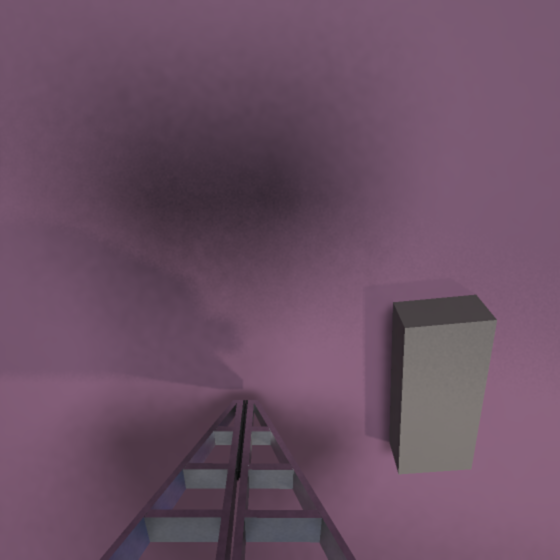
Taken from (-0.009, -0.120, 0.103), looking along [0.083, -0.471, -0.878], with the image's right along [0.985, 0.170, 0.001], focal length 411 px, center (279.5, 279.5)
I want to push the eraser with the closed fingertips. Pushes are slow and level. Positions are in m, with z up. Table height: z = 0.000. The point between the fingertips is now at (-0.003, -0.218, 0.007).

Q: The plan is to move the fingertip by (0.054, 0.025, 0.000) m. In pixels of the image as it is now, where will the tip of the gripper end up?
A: (435, 366)

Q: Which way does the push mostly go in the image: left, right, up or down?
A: right

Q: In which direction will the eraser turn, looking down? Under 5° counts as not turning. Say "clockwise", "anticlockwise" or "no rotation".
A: clockwise
